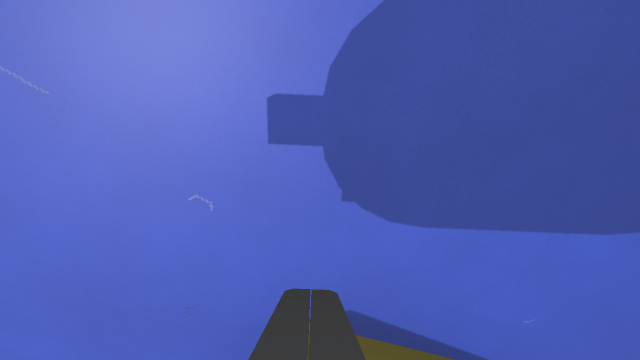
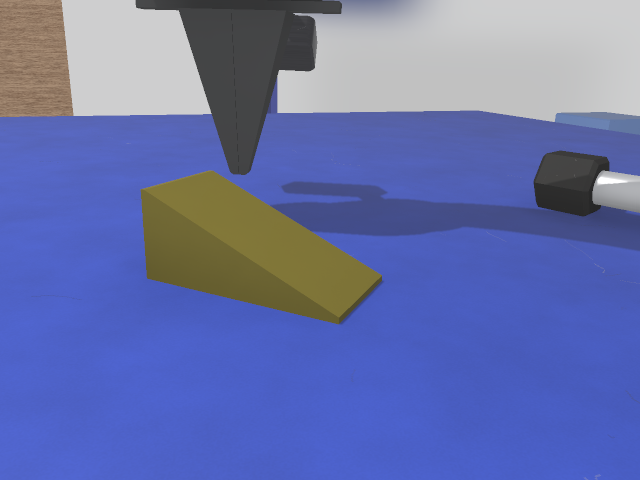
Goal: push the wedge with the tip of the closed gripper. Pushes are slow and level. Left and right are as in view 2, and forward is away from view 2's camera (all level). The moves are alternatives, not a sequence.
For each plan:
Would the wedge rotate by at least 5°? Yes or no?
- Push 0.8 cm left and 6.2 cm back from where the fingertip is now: Yes
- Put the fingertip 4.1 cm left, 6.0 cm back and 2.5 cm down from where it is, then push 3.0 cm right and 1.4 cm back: No
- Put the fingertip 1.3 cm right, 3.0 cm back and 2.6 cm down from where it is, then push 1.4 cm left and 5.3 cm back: Yes
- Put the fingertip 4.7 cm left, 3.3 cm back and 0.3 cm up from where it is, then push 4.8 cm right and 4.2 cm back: No
